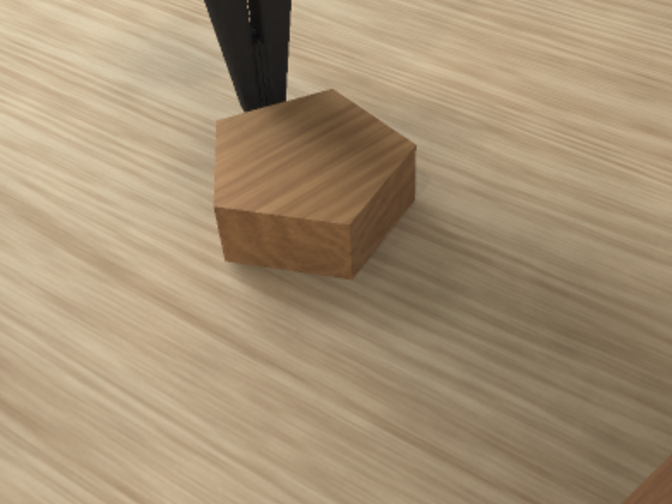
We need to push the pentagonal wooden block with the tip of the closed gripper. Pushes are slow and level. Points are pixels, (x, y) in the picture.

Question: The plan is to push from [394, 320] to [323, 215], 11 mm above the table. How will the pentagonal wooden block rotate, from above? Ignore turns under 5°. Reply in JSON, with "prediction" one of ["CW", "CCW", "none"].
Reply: {"prediction": "none"}
